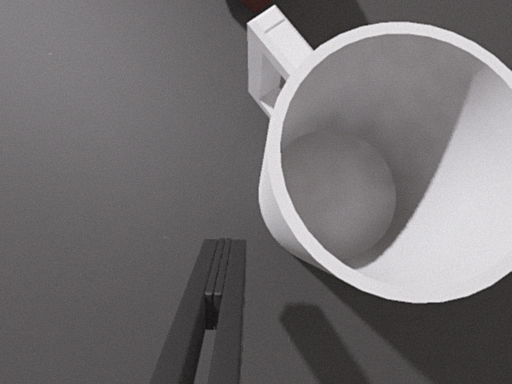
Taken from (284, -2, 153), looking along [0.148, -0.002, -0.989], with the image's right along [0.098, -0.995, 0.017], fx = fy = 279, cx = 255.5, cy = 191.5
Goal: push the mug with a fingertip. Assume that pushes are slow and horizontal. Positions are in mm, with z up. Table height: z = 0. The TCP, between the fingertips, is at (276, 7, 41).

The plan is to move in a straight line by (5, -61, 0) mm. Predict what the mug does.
It slides, and turns counterclockwise by about 35° (seen from above).
